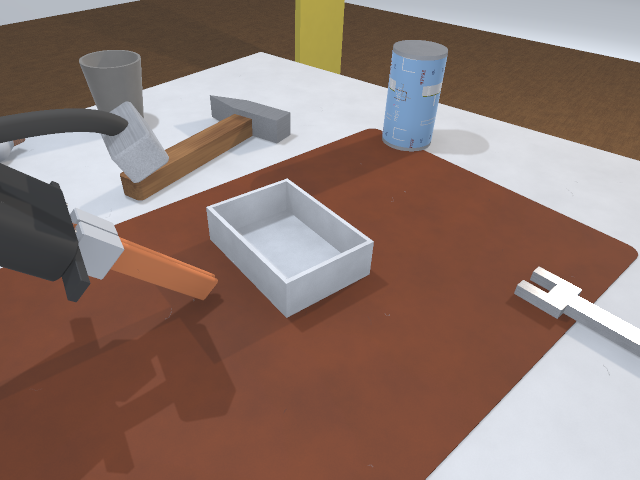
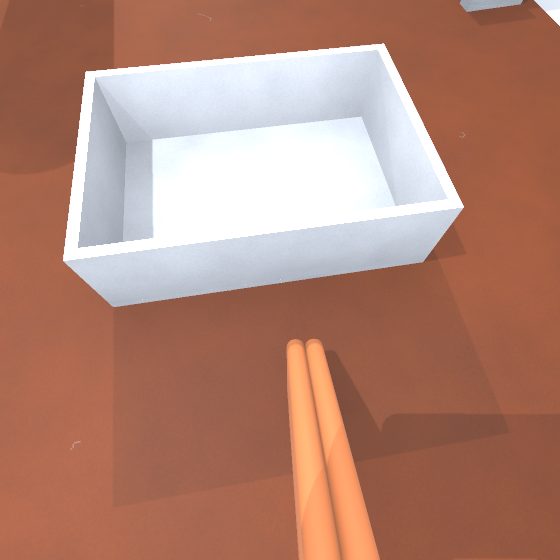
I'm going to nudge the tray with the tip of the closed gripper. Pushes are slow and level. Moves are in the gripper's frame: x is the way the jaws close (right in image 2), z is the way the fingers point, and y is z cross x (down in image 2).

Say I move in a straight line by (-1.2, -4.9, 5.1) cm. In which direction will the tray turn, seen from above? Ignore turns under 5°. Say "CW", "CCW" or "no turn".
no turn

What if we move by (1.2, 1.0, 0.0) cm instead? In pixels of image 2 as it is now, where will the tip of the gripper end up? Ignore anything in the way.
(337, 389)
